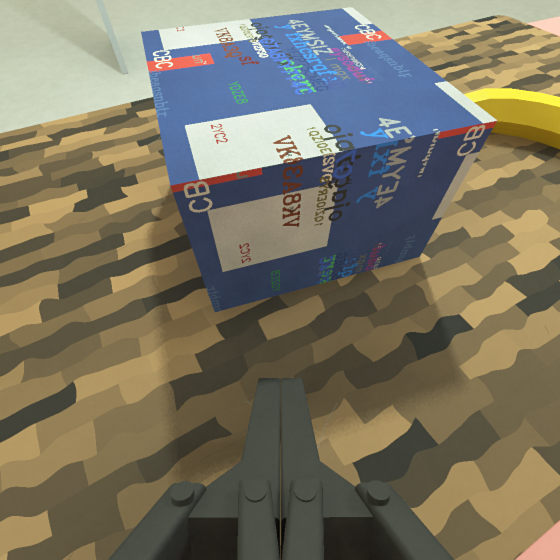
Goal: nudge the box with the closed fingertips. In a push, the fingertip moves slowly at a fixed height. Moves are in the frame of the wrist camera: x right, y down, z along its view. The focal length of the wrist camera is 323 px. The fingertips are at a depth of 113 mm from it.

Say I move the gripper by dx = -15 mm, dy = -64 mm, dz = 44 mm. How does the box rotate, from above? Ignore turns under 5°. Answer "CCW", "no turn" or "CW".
CW

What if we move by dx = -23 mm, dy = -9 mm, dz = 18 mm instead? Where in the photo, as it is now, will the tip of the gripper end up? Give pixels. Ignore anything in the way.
[223, 361]

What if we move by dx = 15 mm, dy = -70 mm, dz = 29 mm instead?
[315, 216]
